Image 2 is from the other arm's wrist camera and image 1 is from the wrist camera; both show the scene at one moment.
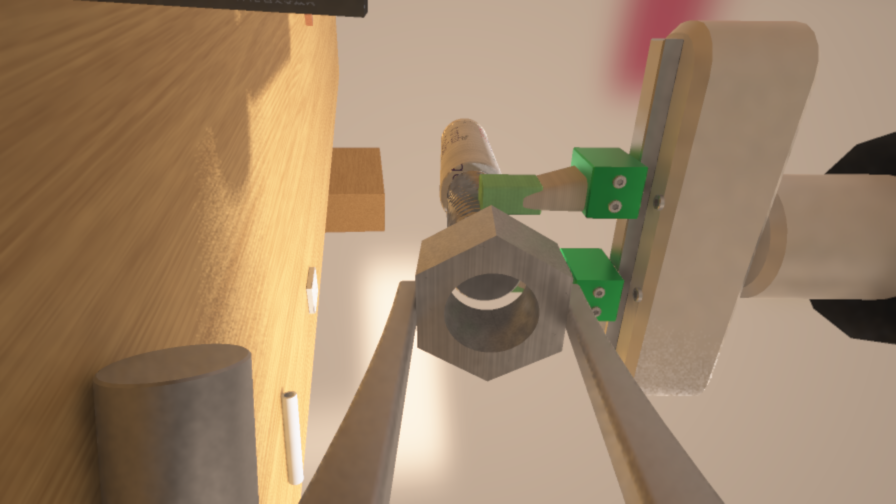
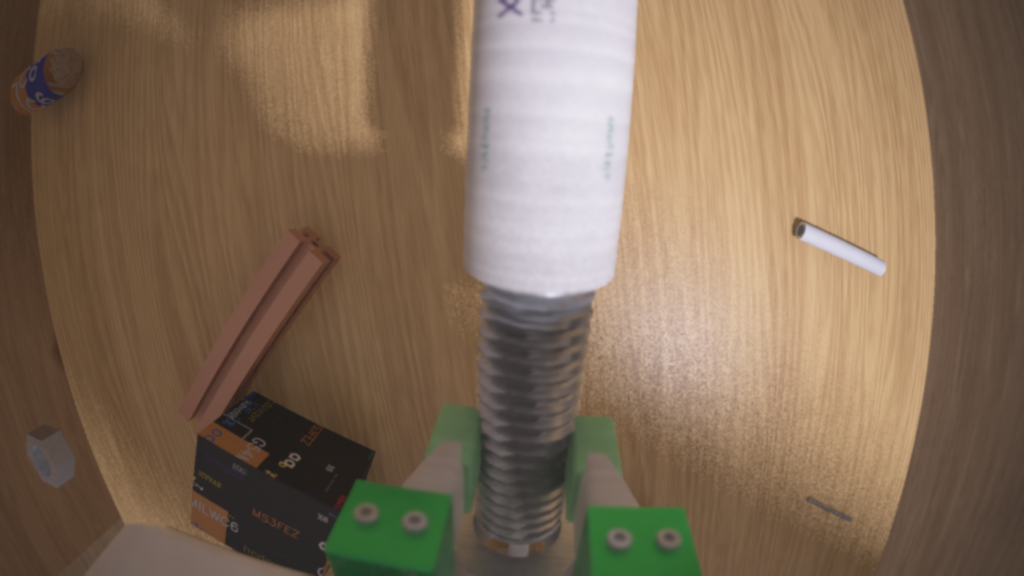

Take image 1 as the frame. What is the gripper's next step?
It's lined up and straight, so push it straight on.

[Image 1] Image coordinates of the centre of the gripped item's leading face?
x=487, y=275

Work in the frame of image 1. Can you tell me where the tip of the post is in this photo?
x=486, y=270

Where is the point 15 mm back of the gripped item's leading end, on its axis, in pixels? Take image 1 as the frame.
x=490, y=303

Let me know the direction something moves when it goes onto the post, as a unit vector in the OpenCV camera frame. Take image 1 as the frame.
[-0.01, -0.44, 0.90]

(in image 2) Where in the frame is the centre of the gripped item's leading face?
x=517, y=522

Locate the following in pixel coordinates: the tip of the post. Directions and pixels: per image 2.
x=518, y=514

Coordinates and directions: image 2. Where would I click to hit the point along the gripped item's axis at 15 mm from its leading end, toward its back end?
x=514, y=553

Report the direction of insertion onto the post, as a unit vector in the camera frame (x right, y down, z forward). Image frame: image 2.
[0.05, -0.94, -0.34]

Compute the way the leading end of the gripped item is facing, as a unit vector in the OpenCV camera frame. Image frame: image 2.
[0.05, -0.93, -0.38]

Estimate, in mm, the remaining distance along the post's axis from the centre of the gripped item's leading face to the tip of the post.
3 mm

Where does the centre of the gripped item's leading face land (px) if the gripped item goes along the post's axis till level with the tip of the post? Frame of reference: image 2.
x=518, y=514

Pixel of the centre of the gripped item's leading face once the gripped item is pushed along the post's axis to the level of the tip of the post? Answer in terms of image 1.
x=486, y=270
